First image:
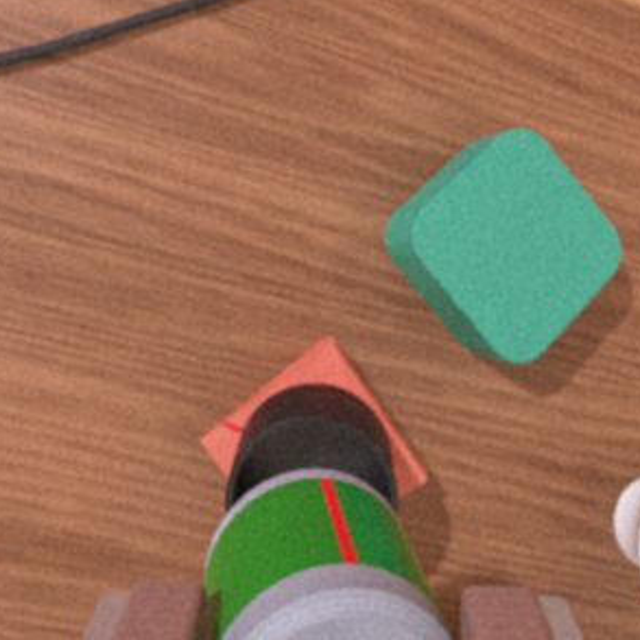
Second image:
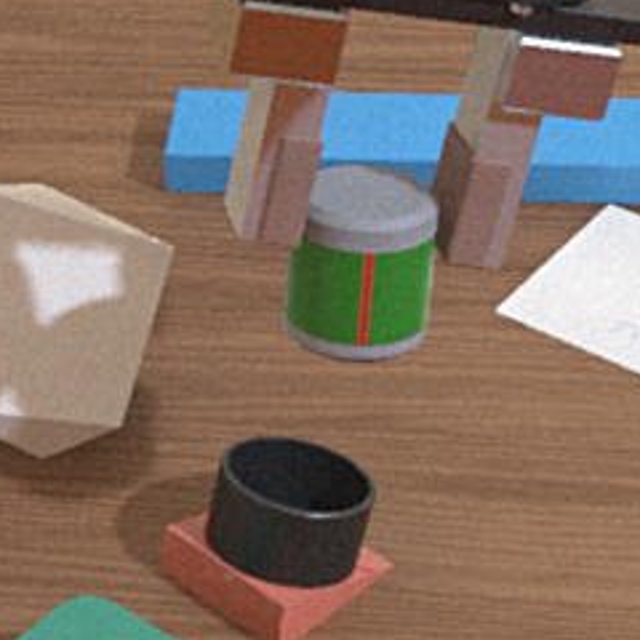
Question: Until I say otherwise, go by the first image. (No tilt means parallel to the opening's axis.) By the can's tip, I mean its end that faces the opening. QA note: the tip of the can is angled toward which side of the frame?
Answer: Left
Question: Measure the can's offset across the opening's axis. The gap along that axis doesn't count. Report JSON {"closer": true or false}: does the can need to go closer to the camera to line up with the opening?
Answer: {"closer": false}
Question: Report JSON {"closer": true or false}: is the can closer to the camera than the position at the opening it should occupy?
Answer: {"closer": true}
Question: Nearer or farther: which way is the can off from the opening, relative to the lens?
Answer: Nearer
